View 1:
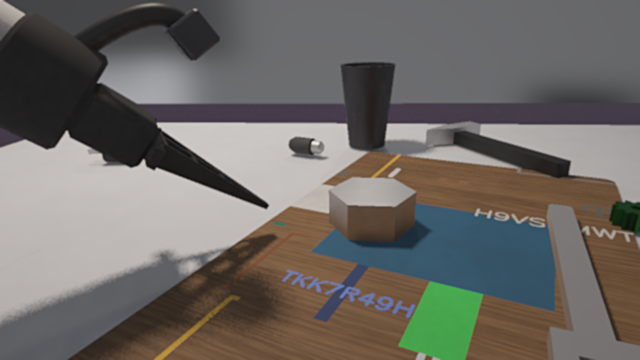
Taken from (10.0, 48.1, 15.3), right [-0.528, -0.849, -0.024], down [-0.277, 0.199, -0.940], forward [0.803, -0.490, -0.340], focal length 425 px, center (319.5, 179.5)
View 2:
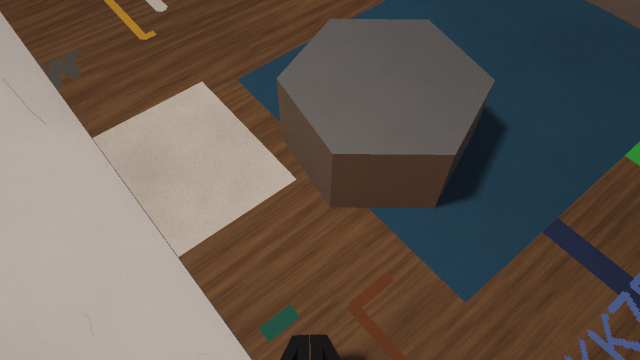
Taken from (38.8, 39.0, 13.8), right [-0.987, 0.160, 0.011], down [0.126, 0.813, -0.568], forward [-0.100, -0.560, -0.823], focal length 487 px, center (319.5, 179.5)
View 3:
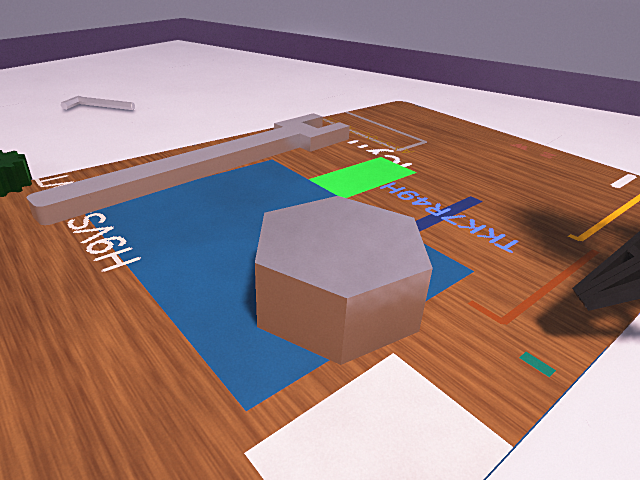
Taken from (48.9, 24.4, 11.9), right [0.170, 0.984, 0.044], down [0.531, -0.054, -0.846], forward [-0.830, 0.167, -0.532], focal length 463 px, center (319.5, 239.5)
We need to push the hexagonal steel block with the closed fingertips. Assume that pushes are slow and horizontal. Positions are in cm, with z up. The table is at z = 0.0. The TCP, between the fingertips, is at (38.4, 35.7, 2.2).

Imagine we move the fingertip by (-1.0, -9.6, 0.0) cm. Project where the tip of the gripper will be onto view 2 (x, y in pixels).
(297, 61)

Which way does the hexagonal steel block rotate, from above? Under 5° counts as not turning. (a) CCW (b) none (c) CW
c
